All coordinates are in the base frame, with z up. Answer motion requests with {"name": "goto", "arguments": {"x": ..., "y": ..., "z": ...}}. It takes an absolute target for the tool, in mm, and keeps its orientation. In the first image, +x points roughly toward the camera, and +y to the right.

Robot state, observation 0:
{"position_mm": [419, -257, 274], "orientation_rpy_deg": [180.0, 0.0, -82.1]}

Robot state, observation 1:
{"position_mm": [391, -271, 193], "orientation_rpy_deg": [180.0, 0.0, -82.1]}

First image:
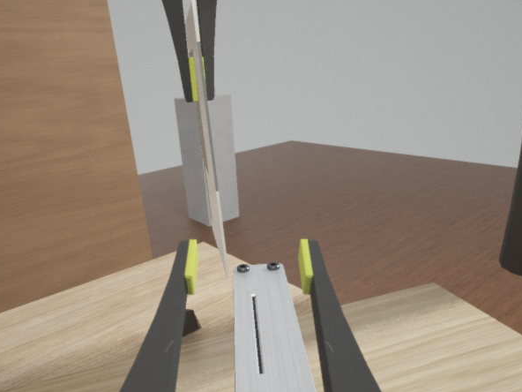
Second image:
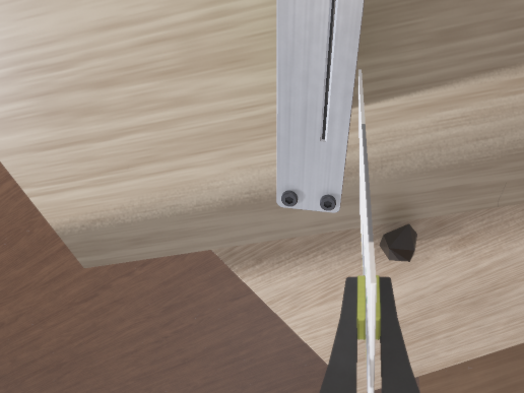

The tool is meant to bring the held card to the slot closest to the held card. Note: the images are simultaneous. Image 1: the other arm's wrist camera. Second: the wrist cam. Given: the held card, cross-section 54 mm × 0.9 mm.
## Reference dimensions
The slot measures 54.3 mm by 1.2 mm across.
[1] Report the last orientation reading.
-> [180.0, 0.0, -82.1]
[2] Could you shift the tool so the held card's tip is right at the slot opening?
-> {"name": "goto", "arguments": {"x": 408, "y": -258, "z": 165}}
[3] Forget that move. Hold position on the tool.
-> {"name": "goto", "arguments": {"x": 391, "y": -271, "z": 193}}
